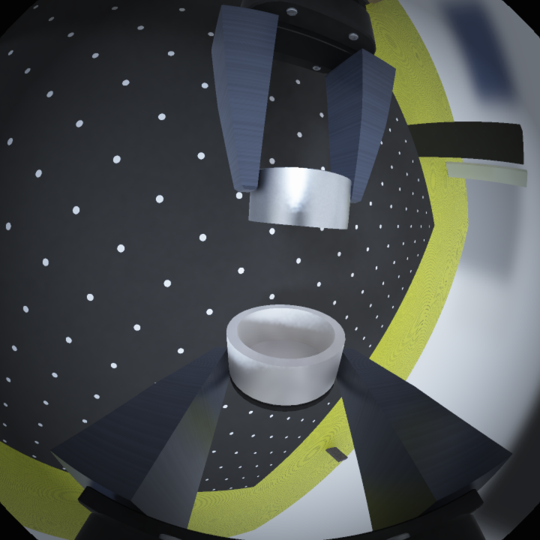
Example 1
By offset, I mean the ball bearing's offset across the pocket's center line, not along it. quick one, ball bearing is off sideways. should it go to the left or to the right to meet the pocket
to the left
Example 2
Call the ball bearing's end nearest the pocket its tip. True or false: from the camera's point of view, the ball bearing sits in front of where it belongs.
False
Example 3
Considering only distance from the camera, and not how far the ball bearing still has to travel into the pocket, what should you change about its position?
Move it closer to the camera
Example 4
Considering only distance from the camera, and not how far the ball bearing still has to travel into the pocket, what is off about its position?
It is too far from the camera
